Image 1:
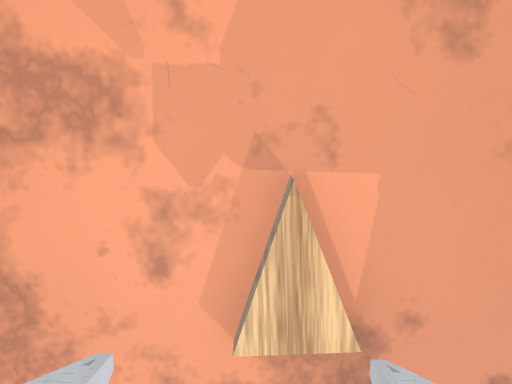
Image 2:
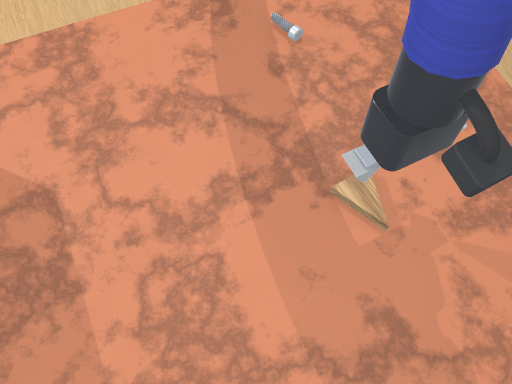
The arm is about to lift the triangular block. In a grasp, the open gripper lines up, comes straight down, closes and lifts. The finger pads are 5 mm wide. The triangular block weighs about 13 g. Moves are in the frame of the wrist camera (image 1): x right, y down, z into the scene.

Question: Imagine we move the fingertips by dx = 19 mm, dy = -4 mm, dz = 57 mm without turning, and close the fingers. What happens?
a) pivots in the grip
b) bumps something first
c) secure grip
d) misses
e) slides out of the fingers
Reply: c

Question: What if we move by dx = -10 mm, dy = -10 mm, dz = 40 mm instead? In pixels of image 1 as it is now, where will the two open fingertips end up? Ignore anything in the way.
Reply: [123, 288] and [310, 292]

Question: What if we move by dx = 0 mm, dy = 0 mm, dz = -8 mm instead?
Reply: [102, 374] and [378, 380]
